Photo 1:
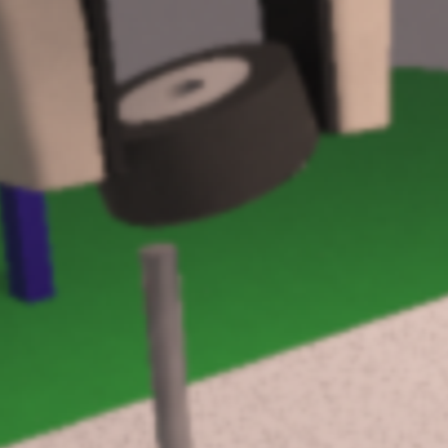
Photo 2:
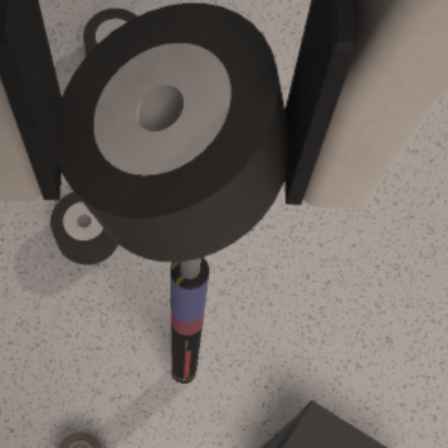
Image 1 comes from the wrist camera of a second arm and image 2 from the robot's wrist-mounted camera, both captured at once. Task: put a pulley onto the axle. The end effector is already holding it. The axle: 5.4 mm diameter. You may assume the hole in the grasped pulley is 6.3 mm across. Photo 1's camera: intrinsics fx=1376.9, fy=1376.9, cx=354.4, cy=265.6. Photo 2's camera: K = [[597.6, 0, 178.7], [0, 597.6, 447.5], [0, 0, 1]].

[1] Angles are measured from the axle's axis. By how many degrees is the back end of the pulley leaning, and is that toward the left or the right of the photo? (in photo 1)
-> 16°, toward the left.

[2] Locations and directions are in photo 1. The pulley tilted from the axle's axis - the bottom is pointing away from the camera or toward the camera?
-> away

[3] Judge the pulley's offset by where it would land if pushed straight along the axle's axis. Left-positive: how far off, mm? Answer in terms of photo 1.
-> -8 mm

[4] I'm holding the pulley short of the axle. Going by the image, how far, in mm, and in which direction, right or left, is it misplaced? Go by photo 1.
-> 8 mm, right

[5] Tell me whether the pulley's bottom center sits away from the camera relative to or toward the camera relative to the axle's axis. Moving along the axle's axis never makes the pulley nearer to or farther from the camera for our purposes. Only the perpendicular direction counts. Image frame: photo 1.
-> toward

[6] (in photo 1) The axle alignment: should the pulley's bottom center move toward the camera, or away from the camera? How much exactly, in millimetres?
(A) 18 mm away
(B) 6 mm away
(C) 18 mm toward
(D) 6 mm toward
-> A
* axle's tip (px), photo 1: x=158, y=249
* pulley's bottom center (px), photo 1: x=214, y=174
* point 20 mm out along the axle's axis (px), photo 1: x=146, y=113
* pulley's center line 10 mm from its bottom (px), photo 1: x=188, y=106
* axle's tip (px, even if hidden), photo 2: x=198, y=115
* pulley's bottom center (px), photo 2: x=188, y=168
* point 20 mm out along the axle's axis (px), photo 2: x=204, y=15
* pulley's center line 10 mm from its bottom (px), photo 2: x=165, y=121
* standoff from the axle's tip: 14 mm
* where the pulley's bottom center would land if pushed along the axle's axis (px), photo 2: x=186, y=221
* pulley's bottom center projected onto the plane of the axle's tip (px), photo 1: x=221, y=279

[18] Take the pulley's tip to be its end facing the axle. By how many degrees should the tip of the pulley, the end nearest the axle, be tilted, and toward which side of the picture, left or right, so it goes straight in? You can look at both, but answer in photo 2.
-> 18° to the left

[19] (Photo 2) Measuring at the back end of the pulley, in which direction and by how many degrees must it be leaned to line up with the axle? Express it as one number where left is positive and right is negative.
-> -18°
